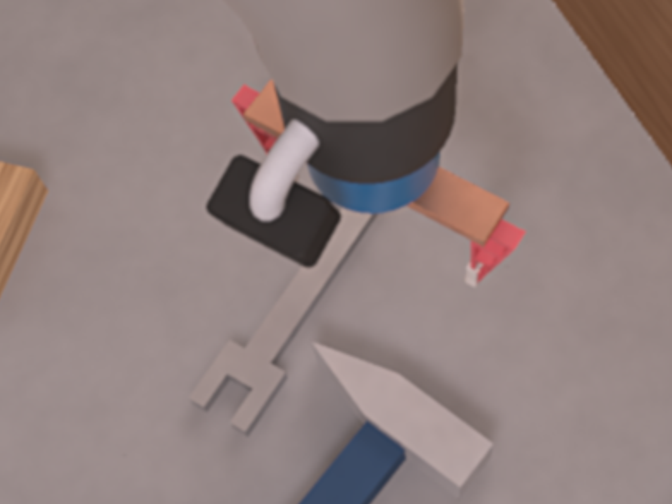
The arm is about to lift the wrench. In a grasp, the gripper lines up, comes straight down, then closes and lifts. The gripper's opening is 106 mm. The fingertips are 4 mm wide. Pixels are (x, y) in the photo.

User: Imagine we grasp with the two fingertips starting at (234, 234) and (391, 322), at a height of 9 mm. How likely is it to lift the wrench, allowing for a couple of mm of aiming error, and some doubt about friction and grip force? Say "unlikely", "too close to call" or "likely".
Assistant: too close to call
